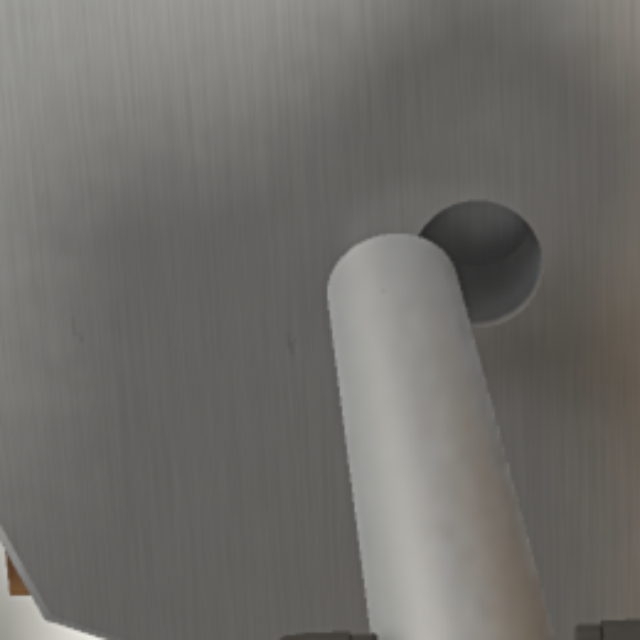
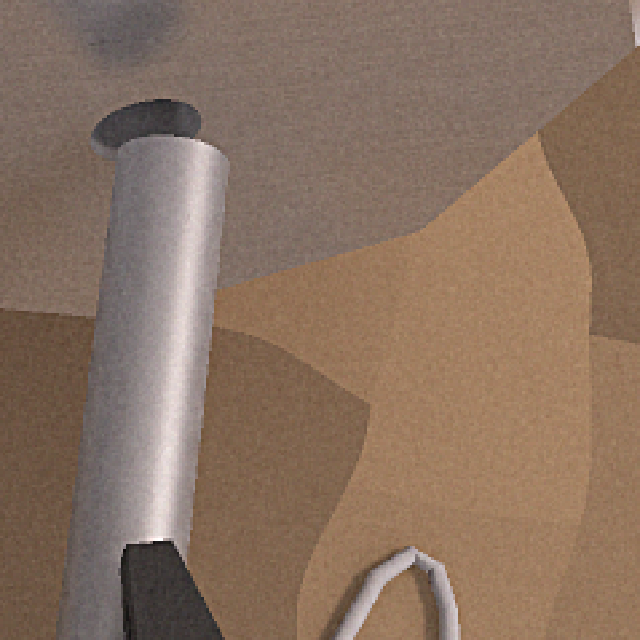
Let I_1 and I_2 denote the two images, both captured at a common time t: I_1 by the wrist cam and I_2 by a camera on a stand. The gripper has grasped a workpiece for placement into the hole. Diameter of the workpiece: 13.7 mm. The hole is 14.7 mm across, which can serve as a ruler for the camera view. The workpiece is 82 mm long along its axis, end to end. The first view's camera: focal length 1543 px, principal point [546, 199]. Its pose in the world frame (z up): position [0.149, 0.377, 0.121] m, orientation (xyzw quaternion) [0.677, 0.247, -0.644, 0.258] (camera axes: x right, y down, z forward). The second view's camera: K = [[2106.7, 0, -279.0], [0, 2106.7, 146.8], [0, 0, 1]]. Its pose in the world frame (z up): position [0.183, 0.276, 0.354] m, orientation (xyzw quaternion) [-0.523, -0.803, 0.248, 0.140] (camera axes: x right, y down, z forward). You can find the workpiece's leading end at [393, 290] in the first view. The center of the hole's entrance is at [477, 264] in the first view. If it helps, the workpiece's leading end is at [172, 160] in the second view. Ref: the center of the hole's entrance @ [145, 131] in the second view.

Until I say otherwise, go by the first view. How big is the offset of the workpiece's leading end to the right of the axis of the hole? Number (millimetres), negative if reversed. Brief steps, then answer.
Tip at [393, 290], hole at [477, 264]
Gap along the axis ≈ 10.2 mm
Pushed straight in, it lands at [398, 266]
Its miss has a component of 79.3 px to the left
Scale that way ≈ 9.0 px/mm
Offset = 79.3 / 9.0 = 8.8 mm
Answer: -8.8
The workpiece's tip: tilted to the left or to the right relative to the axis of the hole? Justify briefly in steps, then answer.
Tip at [393, 290]
30 mm back along its center line: [428, 468]
If it were straight, that would be at [374, 381]
The difference has a component of 51.3 px to the right
At about 11.55 px/mm, that's 51.3 / 11.55 = 4.4 mm
Its rear end leans asin(4.4 / 30) = 8° that way, so its tip points to the left
Answer: left
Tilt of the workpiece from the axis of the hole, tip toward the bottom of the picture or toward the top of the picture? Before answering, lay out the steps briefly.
Tip at [393, 290]
30 mm back along its center line: [428, 468]
If it were straight, that would be at [374, 381]
The difference has a component of 94.5 px toward the bottom of the picture
At about 10.93 px/mm, that's 94.5 / 10.93 = 8.6 mm
Its rear end leans asin(8.6 / 30) = 17° that way, so its tip points toward the top of the picture
Answer: up
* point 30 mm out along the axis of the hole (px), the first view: [477, 344]
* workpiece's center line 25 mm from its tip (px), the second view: [150, 347]
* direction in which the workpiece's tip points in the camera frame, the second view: [0.19, -0.89, 0.40]
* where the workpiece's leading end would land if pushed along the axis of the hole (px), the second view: [155, 93]
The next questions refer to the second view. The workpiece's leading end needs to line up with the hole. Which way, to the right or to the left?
left
